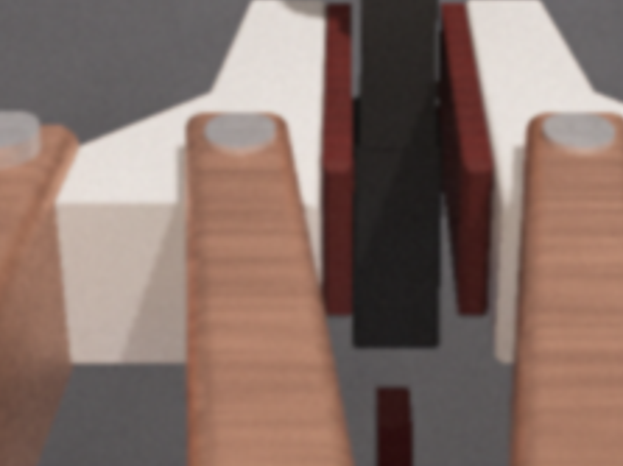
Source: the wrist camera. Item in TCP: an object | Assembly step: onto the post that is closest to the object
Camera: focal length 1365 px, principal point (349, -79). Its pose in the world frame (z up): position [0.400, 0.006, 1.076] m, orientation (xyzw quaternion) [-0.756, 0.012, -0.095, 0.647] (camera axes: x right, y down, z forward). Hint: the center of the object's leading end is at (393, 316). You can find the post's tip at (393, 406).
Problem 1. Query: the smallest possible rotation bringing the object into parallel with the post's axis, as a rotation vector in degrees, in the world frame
[-5, 1, -1]

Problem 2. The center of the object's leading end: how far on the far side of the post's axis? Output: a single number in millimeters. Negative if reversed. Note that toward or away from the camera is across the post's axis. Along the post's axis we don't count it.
+0.2

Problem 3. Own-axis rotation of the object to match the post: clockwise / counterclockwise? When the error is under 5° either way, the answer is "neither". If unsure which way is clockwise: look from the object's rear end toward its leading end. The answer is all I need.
neither

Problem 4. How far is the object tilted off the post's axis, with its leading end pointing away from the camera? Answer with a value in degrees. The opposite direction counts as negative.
+5

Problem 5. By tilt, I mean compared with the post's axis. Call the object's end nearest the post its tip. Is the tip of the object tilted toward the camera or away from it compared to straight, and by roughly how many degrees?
Away from the camera, 5°

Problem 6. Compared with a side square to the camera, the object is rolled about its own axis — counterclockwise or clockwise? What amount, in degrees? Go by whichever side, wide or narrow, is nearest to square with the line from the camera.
Counterclockwise, 2°

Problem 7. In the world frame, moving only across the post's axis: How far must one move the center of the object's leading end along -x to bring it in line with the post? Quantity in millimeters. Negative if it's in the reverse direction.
-0.1

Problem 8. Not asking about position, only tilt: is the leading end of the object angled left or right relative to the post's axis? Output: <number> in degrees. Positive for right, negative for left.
0

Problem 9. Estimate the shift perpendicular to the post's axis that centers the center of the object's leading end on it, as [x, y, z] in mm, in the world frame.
[0.1, -0.2, 0.0]

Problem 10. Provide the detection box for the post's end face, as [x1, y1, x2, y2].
[375, 387, 413, 427]

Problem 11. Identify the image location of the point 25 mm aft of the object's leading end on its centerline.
(396, 37)

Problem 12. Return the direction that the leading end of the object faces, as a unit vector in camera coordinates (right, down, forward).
[0.00, 0.97, 0.23]

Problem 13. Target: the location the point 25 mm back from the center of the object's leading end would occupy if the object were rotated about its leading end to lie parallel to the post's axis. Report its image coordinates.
(396, 30)

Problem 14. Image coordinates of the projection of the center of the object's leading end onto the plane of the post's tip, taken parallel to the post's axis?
(392, 405)

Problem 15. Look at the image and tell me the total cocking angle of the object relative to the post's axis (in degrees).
5°
